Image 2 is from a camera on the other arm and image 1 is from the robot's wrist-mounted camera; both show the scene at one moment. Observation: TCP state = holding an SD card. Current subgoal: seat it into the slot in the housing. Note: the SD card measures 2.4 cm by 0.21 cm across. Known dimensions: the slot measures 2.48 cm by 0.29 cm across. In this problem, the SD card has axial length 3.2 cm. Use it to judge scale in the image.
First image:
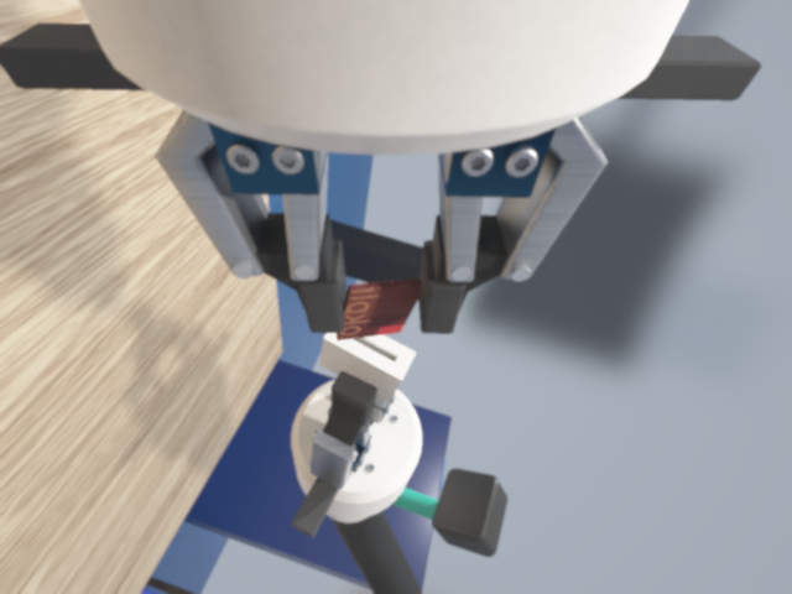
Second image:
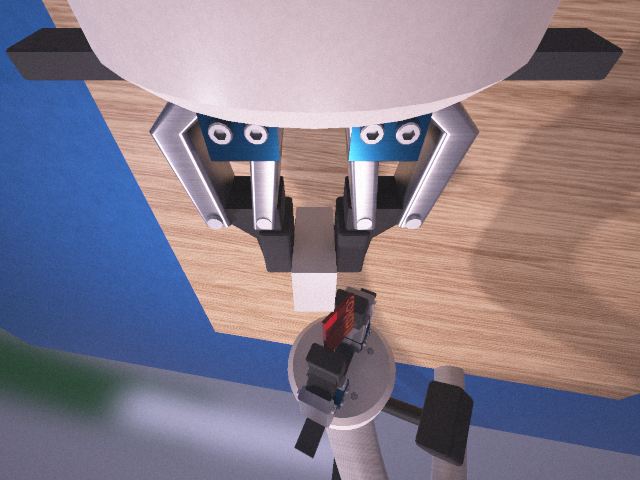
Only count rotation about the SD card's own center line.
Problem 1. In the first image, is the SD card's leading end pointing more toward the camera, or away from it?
Away
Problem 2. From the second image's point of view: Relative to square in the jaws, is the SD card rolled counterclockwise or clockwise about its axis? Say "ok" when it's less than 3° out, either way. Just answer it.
Clockwise
